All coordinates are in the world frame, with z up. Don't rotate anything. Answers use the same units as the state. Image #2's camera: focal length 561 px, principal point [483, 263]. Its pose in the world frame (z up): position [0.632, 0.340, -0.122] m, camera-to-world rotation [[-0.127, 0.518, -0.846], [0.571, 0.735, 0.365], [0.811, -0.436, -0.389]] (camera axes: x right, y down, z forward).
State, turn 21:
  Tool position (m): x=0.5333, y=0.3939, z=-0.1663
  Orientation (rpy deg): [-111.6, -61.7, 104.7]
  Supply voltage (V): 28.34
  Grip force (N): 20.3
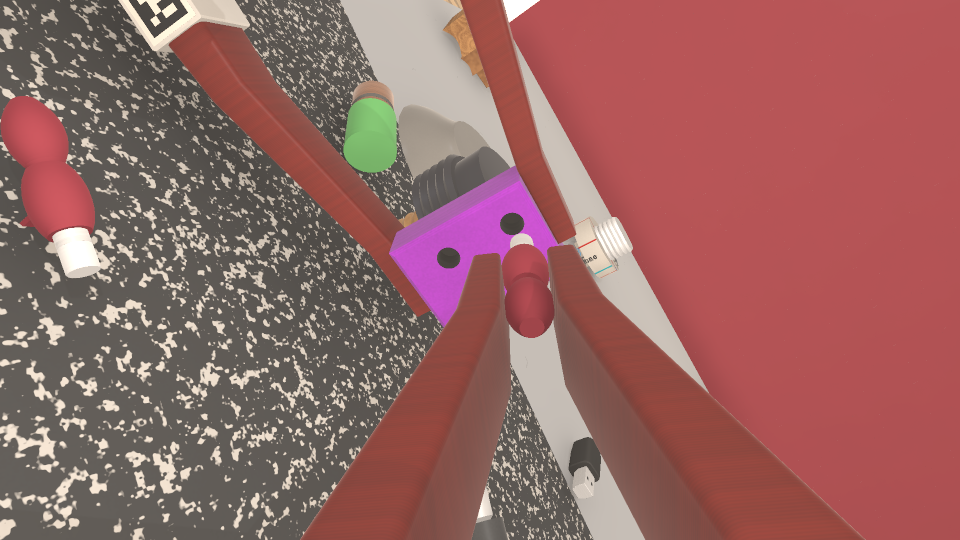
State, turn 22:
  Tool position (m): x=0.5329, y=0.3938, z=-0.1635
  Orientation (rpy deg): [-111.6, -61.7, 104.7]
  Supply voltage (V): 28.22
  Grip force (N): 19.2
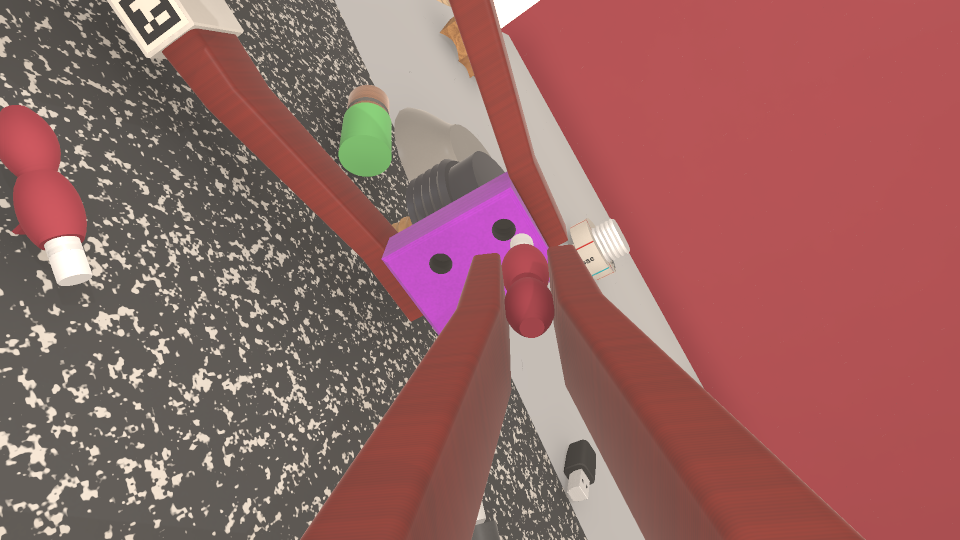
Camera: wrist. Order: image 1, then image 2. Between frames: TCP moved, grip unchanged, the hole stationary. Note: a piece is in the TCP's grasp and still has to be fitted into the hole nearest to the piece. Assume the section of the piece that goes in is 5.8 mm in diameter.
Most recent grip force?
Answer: 19.2 N
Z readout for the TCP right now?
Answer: -0.1635 m
